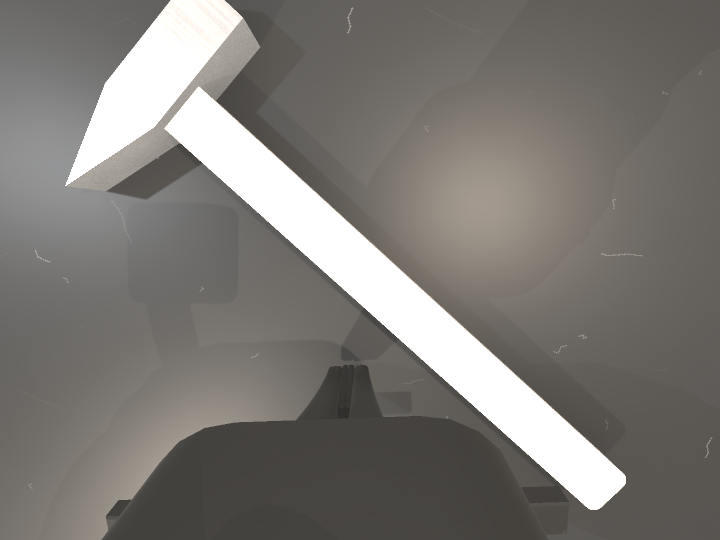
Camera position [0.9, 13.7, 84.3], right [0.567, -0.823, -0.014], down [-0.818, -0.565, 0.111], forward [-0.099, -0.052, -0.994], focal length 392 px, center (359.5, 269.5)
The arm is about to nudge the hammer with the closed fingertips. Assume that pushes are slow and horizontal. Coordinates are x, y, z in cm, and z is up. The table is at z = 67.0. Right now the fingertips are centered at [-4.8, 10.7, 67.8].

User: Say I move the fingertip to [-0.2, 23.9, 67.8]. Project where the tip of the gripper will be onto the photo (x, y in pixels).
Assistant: [144, 105]

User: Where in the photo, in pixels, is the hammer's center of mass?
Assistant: [207, 120]

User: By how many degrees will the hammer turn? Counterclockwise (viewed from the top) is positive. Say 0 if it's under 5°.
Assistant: -15
